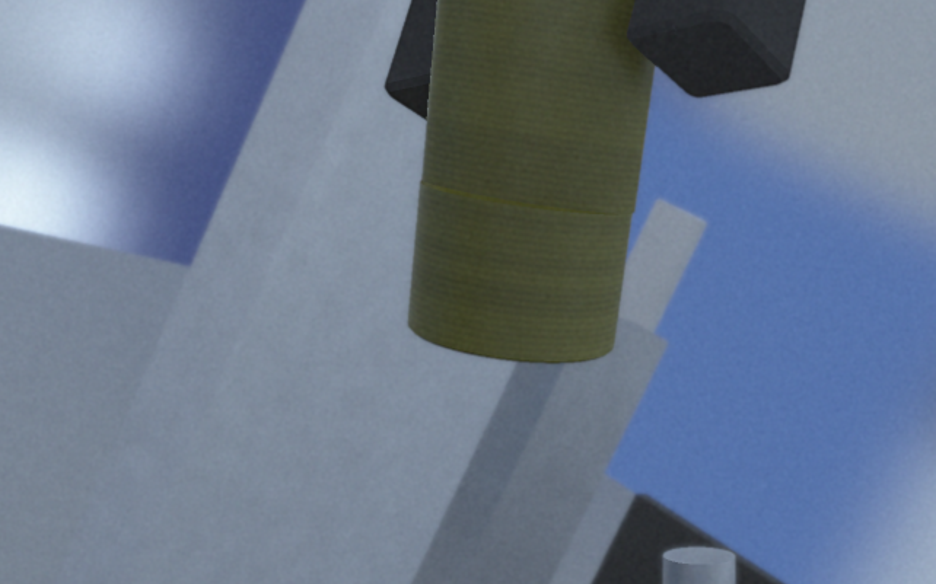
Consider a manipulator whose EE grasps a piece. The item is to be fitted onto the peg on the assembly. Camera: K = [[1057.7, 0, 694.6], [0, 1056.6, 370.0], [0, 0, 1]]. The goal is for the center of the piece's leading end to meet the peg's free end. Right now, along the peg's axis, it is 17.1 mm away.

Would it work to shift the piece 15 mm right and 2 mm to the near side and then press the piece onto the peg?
No. Tilt the piece's back end 7° left and 11° to the far side, pivoting on its leading end. Then make that move, and guide it straight on.
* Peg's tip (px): x=699, y=555
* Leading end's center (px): x=512, y=336
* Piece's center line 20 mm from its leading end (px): x=541, y=79
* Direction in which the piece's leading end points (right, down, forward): [-0.15, 0.96, 0.24]
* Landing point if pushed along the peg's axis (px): x=511, y=548
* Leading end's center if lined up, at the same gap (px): x=703, y=340
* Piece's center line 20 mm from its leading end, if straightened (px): x=513, y=81
